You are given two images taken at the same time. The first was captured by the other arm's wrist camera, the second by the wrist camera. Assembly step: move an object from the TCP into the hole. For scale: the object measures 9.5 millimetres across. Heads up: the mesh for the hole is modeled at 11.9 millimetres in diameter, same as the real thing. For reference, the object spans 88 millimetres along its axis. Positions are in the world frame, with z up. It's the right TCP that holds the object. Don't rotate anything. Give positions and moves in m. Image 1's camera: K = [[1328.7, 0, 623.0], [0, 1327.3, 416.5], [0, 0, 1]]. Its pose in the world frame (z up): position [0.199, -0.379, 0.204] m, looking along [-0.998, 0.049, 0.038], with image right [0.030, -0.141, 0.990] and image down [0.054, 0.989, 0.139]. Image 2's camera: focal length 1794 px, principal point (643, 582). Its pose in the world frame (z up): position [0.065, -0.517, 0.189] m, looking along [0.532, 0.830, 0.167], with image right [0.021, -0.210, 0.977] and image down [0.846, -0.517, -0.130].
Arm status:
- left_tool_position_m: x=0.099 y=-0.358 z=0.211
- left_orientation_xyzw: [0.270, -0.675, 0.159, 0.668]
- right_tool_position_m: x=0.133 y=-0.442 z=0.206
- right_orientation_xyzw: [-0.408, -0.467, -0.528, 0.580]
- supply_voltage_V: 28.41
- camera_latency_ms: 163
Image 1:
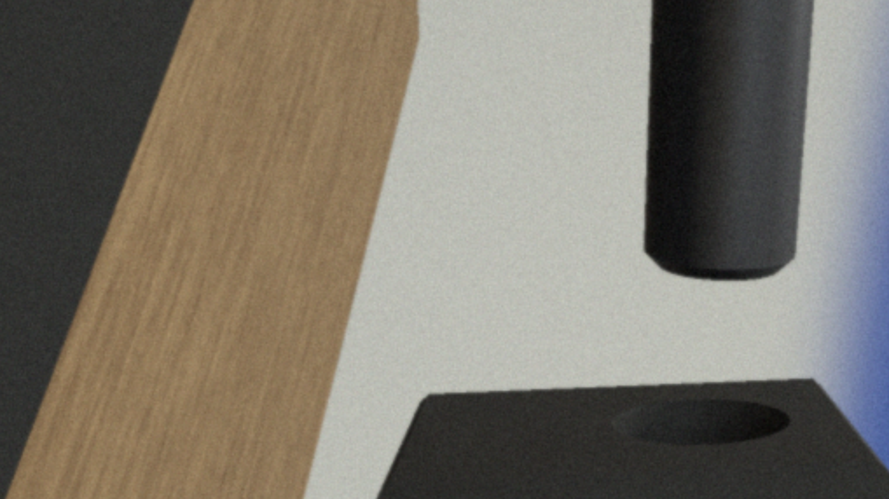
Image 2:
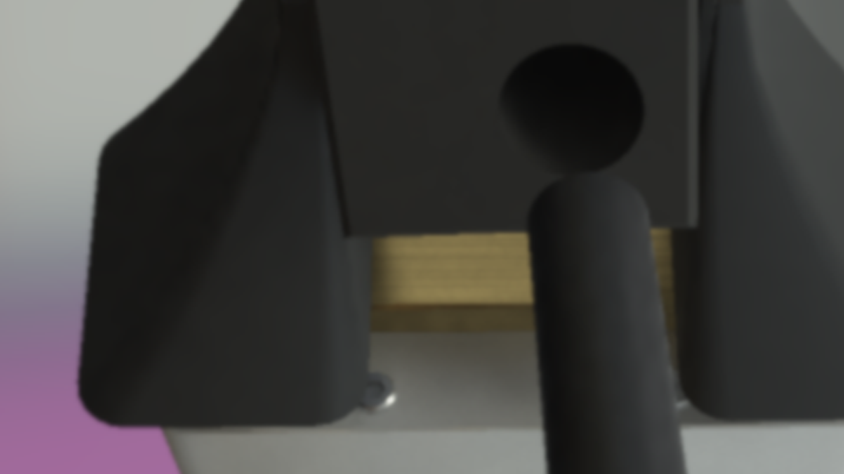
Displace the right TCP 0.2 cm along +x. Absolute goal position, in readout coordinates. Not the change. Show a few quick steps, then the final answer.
Now at x=0.133 y=-0.442 z=0.206
Move by x=0.002 y=0.000 z=0.000
x: 0.133 + 0.002 = 0.135
y: -0.442 + 0.000 = -0.442
z: 0.206 + 0.000 = 0.206
Answer: x=0.135 y=-0.442 z=0.206
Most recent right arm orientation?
[-0.408, -0.467, -0.528, 0.580]
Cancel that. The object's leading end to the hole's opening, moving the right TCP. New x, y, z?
x=0.128 y=-0.432 z=0.207
